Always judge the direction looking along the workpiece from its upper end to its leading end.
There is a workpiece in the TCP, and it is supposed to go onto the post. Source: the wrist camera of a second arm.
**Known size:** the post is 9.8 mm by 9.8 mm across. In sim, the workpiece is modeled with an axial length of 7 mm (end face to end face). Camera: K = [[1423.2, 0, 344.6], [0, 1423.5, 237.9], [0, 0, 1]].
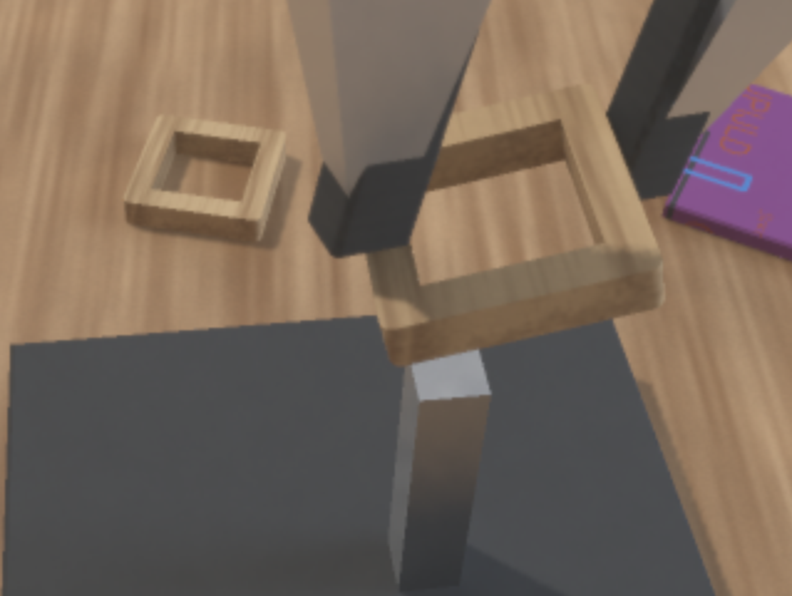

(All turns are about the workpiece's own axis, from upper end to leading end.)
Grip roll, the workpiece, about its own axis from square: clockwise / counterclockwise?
Clockwise
